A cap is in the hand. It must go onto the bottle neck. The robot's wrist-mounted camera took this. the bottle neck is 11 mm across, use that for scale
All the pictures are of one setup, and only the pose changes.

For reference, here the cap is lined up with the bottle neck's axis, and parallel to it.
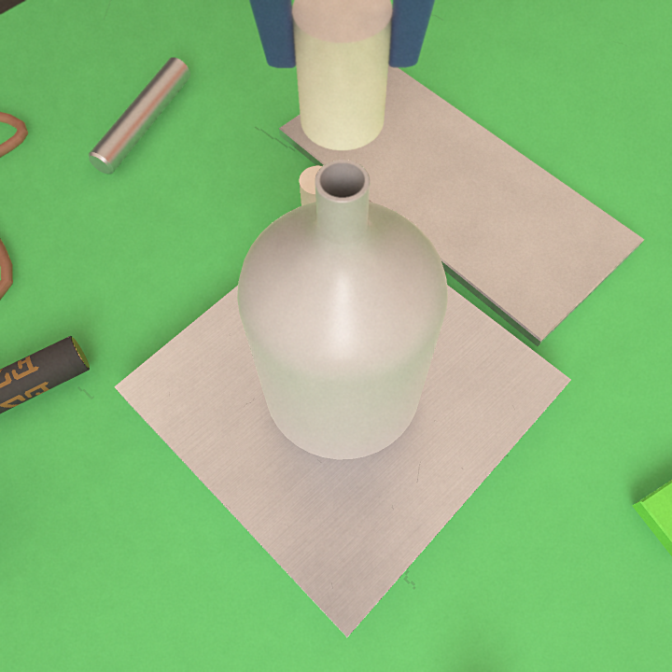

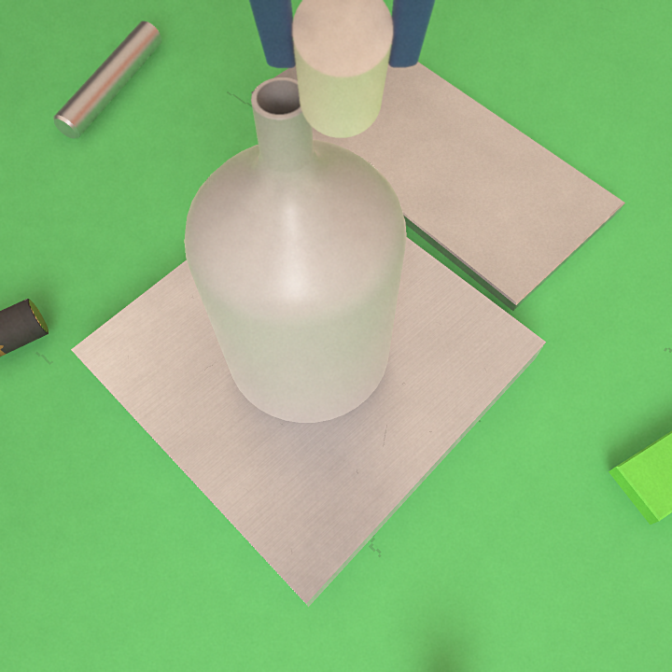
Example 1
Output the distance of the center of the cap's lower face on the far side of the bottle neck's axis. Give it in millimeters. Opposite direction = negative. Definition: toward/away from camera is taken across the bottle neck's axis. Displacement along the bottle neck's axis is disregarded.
-4.3
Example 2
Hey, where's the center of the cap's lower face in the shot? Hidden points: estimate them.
(340,99)
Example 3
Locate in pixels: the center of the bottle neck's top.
(280,97)

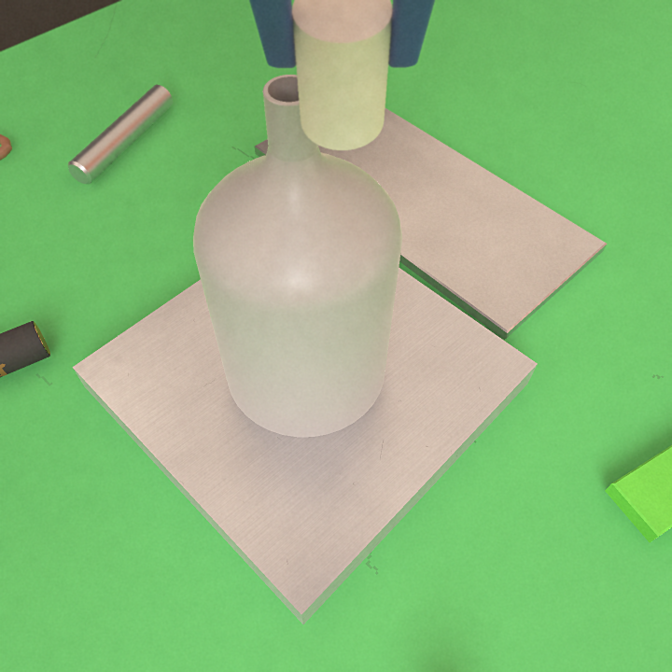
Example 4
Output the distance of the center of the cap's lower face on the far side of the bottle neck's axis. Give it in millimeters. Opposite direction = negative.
-21.6
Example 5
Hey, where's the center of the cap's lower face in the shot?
(342,120)
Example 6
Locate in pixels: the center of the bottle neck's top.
(289,89)

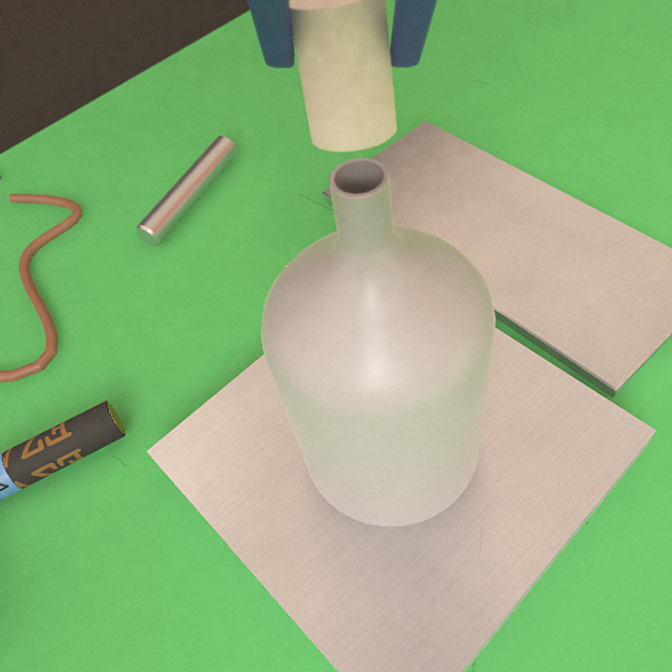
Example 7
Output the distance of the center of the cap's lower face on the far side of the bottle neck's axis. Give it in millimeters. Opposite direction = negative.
1.5
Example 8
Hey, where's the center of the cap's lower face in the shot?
(354,134)
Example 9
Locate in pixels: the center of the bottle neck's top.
(359,176)

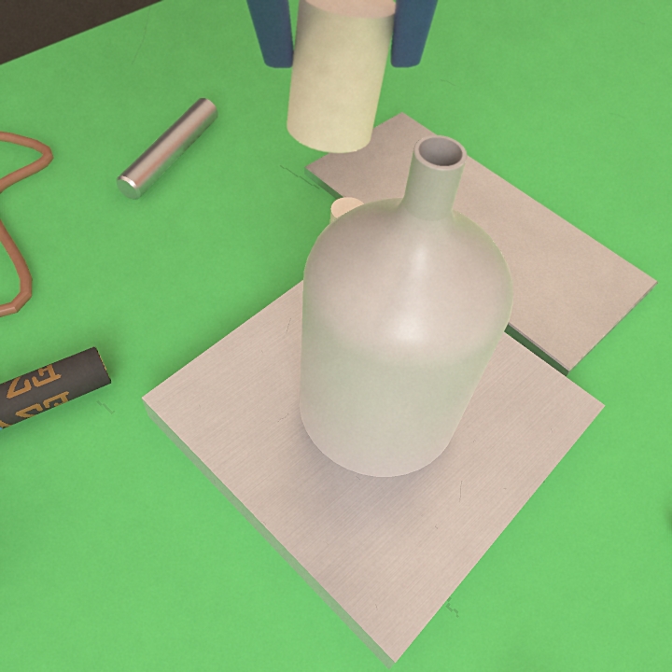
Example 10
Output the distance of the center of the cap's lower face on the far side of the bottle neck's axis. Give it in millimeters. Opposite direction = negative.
-16.6
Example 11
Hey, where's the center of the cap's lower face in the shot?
(328,131)
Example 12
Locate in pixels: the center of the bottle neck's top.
(440,151)

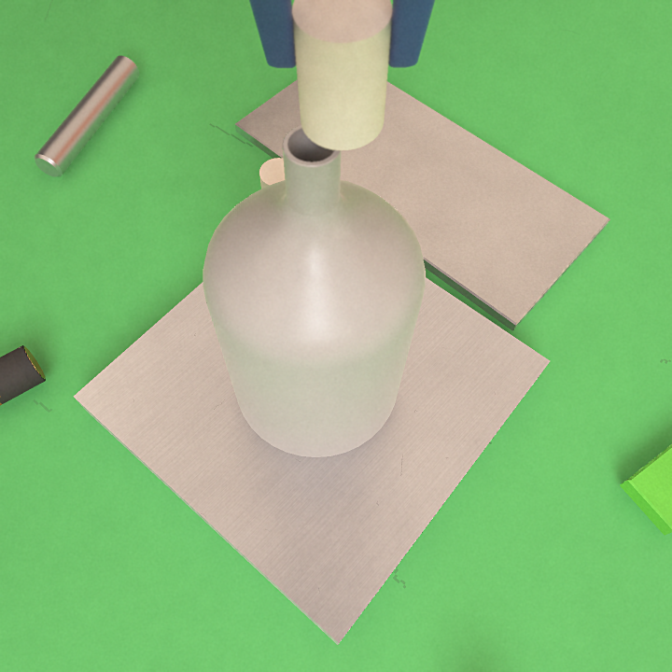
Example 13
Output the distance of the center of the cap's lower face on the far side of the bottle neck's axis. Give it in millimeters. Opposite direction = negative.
-0.5
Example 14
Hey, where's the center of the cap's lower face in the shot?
(342,120)
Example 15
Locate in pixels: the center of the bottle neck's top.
(311,144)

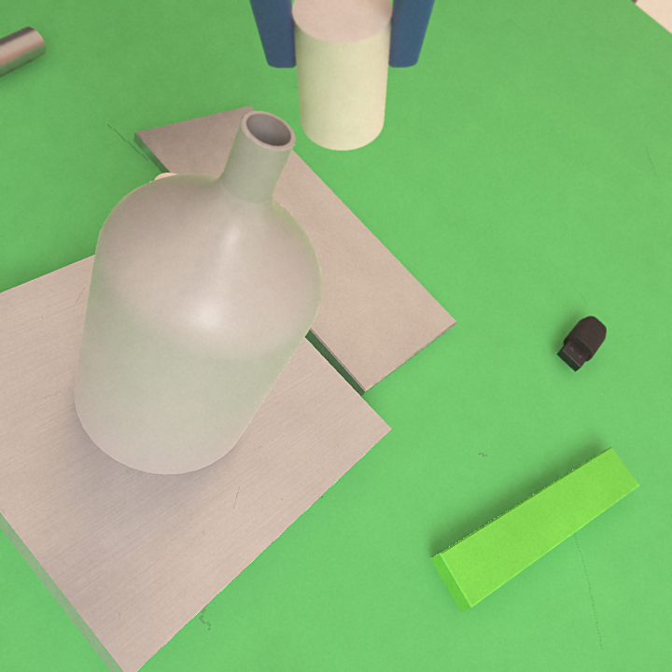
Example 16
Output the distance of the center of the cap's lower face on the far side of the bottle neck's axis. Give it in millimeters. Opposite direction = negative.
-4.1
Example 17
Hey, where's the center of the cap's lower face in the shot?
(342,120)
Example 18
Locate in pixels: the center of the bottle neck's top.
(269,129)

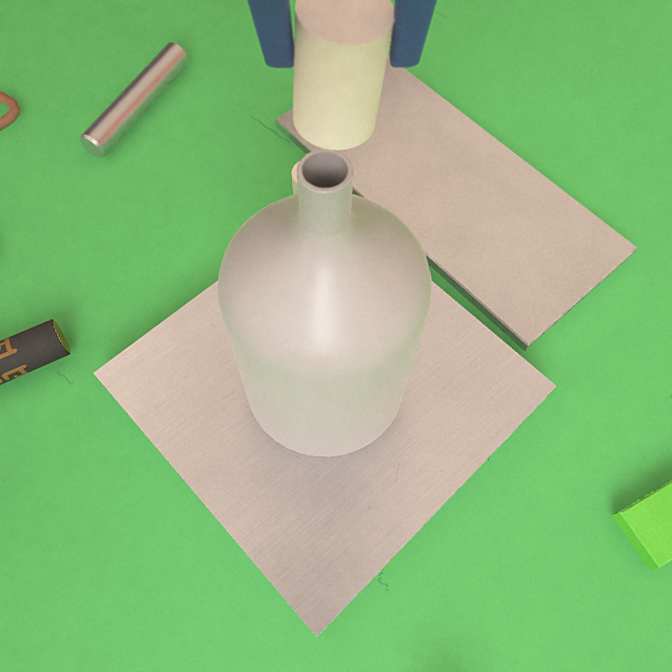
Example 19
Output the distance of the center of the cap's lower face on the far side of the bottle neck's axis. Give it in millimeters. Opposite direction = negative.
0.6
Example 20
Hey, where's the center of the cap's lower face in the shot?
(334,119)
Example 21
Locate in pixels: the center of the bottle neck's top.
(324,169)
